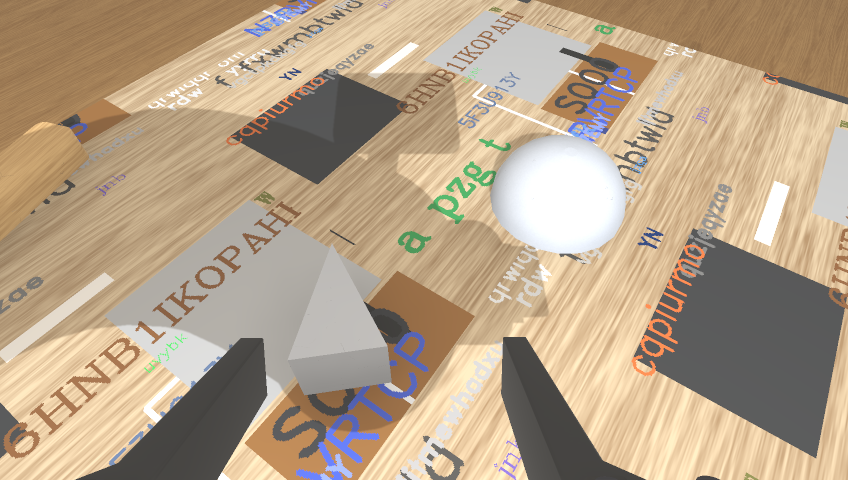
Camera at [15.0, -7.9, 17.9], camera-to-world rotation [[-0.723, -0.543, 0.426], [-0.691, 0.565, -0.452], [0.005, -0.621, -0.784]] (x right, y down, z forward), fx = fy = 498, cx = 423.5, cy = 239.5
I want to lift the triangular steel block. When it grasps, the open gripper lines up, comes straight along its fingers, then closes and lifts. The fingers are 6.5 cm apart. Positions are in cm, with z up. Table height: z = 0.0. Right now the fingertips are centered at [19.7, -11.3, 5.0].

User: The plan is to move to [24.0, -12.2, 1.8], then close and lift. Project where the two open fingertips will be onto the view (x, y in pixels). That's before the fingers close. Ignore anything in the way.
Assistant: [237, 313] and [413, 312]

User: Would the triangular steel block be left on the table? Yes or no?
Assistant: No

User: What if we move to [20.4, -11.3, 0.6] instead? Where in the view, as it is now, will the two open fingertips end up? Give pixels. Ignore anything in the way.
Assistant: [284, 406] and [470, 405]
